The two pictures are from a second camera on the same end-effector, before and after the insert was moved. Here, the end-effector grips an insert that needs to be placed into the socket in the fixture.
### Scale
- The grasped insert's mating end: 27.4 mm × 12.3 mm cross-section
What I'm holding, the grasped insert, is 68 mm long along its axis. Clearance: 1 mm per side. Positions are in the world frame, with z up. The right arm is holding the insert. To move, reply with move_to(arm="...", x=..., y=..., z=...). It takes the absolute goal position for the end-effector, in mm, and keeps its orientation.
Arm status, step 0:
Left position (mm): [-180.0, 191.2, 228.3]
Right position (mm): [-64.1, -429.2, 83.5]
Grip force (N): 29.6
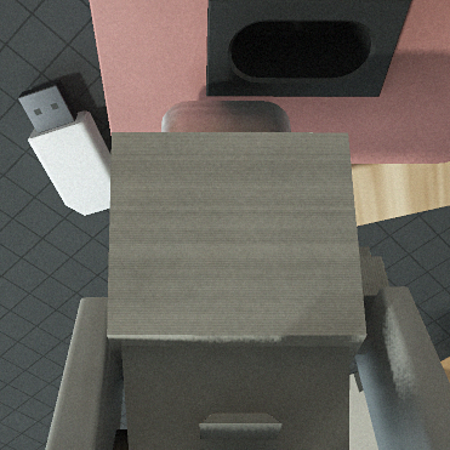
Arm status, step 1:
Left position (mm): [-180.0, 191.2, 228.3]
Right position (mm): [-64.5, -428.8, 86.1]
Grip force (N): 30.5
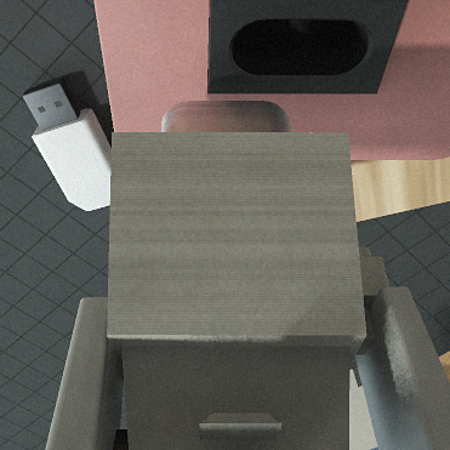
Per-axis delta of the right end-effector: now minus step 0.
[-0.4, 0.4, 2.6]

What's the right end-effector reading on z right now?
86.1

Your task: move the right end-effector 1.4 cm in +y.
move_to(arm="right", x=-64.5, y=-414.8, z=86.1)
